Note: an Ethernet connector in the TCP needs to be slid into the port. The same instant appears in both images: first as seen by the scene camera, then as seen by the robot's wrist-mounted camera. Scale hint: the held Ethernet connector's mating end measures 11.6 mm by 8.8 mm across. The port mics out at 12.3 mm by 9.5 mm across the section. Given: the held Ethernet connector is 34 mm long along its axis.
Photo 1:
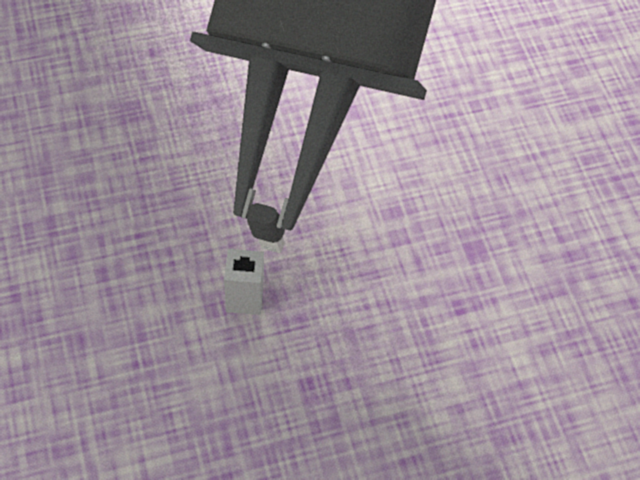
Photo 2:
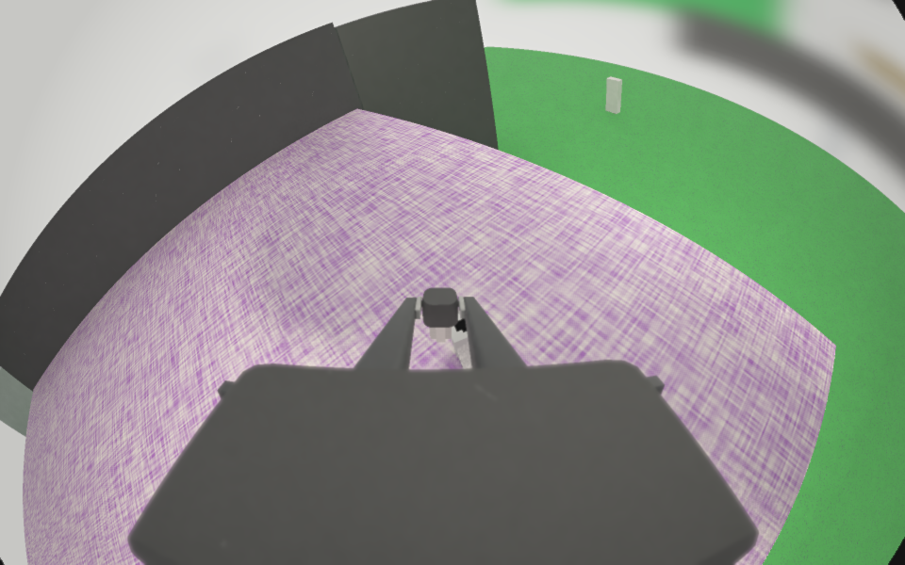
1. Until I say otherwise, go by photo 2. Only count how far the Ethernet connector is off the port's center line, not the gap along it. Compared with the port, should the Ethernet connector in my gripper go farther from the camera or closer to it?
It should go farther from the camera.

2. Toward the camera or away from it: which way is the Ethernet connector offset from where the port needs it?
Toward

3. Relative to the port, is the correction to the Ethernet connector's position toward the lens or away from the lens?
Away from the lens

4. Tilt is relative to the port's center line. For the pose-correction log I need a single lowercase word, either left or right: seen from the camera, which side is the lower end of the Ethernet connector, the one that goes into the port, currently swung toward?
left

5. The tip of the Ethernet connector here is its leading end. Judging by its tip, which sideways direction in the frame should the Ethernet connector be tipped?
Right

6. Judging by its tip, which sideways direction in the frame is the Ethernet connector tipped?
Left

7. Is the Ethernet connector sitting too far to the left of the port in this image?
Yes

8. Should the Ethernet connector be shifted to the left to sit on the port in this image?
No

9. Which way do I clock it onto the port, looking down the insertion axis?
Counterclockwise

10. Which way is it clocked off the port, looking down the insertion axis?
Clockwise

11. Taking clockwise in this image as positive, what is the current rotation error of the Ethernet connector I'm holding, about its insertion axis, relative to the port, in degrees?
+18°
